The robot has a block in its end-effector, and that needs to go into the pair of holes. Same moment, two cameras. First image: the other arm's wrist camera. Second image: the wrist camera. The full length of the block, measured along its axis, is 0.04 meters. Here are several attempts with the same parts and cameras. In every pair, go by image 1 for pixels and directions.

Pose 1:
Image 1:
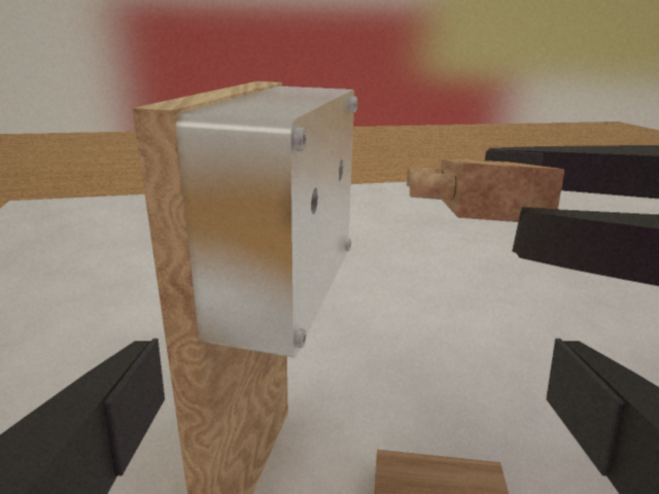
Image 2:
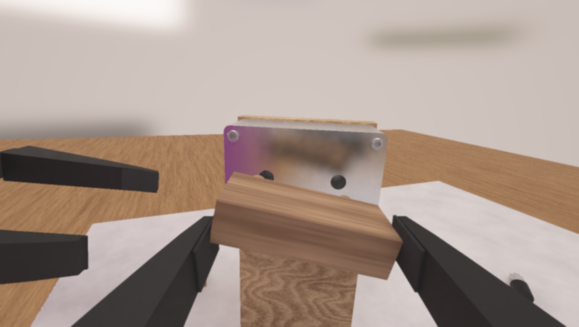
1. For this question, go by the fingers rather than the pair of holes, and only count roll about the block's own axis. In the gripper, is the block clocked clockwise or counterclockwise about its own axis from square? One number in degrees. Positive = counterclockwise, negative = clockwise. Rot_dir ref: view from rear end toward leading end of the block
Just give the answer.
-14.0
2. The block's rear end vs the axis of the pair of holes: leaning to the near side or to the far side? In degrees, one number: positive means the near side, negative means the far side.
-5.0
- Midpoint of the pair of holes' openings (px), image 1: (329,184)
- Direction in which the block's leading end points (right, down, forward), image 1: [-0.99, -0.08, 0.12]

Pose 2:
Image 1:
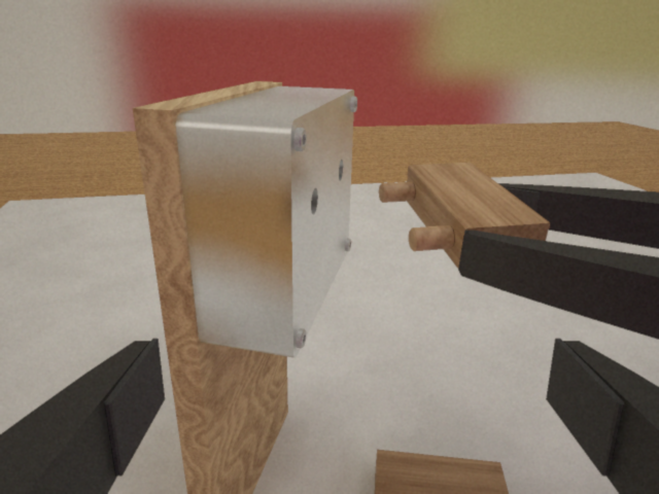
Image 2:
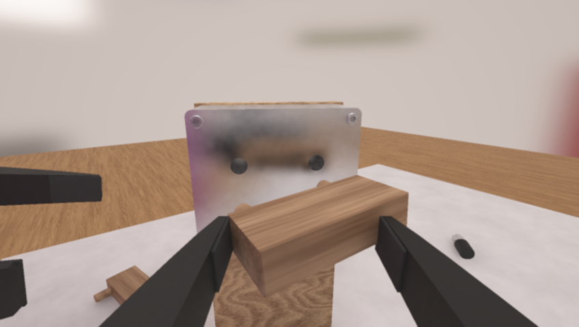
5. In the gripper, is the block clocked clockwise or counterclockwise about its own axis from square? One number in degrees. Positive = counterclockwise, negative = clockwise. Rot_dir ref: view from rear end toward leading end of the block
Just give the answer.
5.0
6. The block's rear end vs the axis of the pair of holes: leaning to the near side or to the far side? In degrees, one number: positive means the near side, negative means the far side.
-20.2
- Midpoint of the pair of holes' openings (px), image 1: (329,184)
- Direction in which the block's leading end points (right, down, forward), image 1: [-0.99, 0.07, -0.13]

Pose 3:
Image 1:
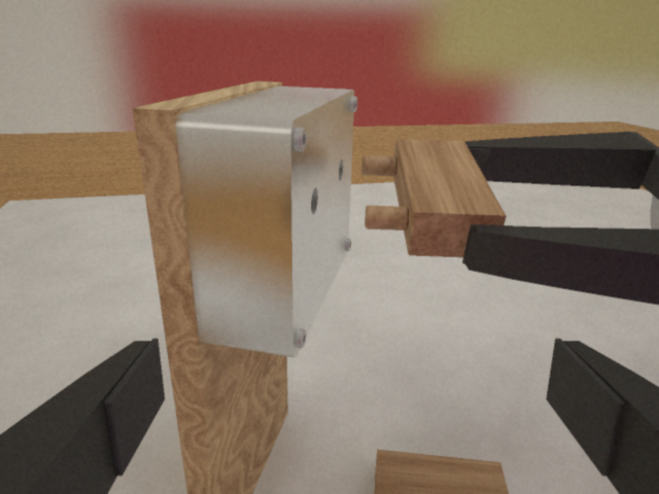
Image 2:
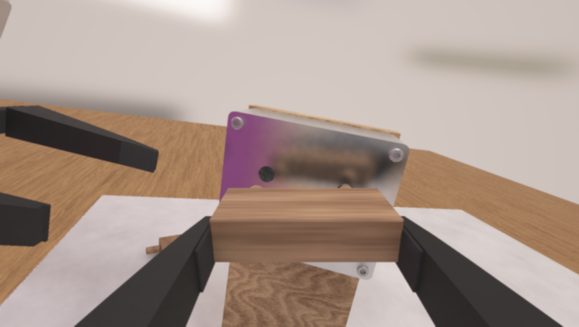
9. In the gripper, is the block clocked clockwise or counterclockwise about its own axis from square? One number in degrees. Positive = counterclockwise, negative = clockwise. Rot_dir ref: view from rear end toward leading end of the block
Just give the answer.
0.0
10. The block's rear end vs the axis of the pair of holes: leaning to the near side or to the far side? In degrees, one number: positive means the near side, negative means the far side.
-11.4
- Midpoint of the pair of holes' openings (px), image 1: (329,184)
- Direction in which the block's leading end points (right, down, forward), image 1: [-1.00, -0.04, 0.01]
